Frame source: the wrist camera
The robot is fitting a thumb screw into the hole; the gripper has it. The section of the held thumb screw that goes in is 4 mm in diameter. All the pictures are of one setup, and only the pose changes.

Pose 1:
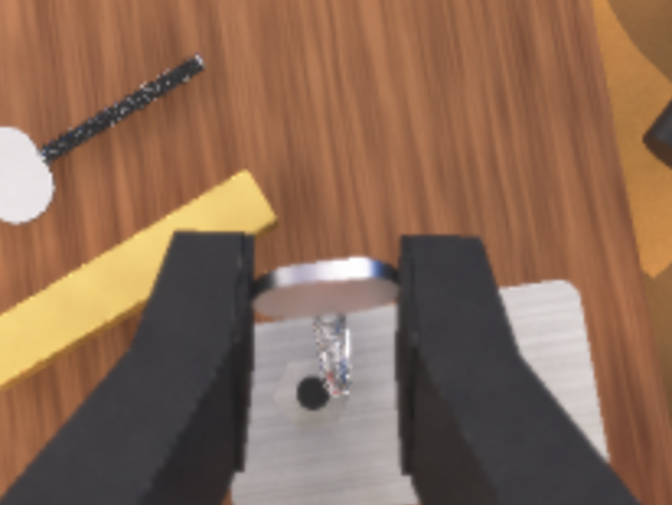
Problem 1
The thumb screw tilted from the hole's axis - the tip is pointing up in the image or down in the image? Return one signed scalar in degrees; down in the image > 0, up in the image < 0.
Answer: 16
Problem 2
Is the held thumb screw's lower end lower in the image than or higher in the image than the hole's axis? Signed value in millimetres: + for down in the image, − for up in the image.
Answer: -1.4
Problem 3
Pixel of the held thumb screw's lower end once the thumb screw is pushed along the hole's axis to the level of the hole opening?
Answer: (337, 382)

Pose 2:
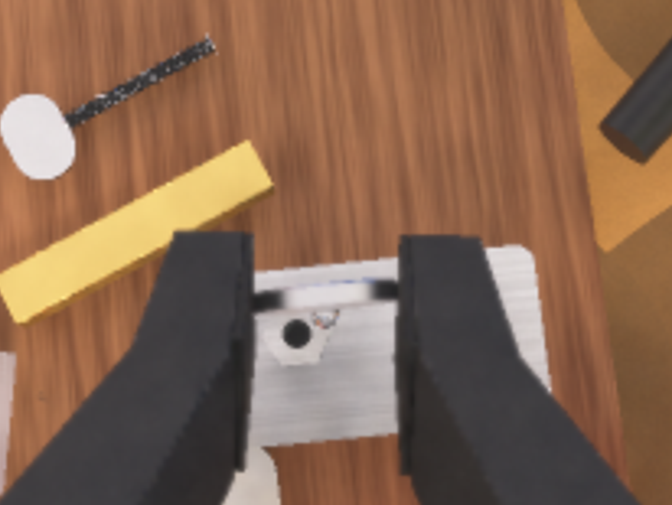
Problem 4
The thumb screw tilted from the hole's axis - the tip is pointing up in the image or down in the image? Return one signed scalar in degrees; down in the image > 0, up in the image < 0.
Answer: 0
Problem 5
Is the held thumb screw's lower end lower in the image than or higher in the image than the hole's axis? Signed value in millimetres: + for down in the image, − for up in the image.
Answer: -1.5
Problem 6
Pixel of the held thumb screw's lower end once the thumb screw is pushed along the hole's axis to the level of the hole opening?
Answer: (324, 324)
